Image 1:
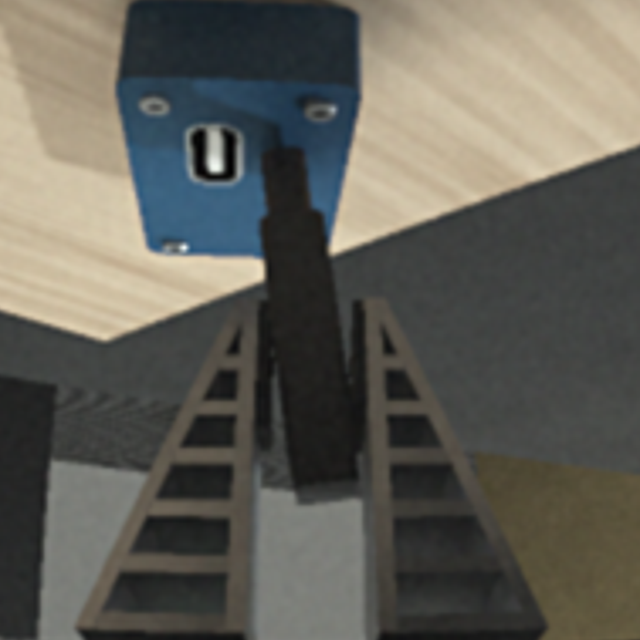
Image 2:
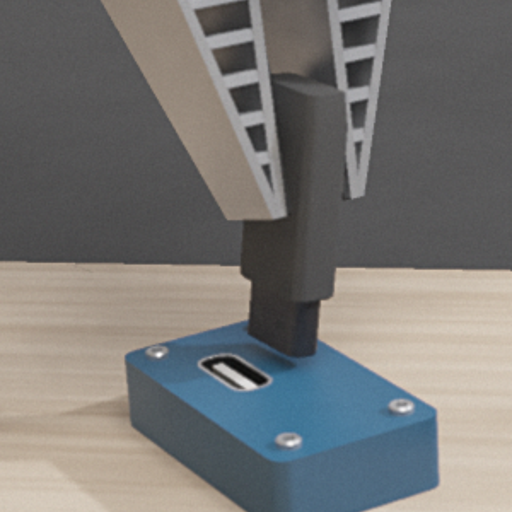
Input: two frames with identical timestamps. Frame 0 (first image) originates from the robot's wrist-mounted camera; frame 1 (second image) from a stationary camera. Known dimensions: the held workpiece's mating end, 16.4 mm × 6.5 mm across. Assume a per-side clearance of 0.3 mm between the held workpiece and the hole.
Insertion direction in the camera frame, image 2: [0.06, 0.92, 0.38]
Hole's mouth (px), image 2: [234, 372]
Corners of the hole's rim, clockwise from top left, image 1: [188, 126], [237, 127], [237, 182], [193, 181]
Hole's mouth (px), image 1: [214, 155]
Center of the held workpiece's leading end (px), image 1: [283, 172]
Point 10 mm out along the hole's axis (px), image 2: [230, 321]
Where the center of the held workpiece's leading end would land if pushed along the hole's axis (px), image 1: [283, 156]
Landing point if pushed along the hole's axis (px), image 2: [282, 357]
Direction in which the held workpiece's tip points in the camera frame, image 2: [-0.07, 0.94, 0.32]

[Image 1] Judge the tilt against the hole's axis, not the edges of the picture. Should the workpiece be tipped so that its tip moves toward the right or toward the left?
Its tip should move toward the right.

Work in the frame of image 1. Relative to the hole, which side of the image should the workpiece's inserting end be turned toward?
Right
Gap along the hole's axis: 2.7 mm

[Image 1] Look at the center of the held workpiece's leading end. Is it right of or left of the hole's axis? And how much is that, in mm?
Right, 10.4 mm

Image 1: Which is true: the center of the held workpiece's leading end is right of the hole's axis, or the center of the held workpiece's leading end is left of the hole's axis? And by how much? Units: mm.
Right, 10.4 mm

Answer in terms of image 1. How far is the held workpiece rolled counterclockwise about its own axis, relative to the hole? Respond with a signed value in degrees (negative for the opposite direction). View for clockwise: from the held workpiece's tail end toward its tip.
4

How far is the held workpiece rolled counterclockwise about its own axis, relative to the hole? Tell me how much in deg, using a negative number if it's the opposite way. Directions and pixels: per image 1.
4
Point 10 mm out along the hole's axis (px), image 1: [210, 214]
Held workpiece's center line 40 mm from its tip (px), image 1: [318, 432]
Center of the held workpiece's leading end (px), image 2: [281, 343]
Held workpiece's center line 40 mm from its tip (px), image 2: [298, 131]

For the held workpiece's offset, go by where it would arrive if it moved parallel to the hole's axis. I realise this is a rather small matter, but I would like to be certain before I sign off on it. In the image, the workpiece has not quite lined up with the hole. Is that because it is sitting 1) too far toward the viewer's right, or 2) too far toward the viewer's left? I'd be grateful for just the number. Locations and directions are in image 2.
1

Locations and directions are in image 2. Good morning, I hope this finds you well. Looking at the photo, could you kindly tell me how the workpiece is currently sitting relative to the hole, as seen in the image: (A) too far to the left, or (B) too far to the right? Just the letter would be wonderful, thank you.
B
